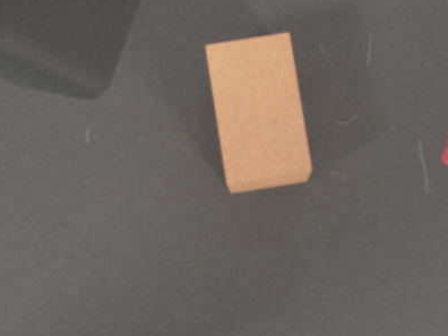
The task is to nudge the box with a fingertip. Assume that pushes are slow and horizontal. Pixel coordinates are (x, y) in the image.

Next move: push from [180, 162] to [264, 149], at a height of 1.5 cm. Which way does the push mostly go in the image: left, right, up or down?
right

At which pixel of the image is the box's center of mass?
[258, 117]

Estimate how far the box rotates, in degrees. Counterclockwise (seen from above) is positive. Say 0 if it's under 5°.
34
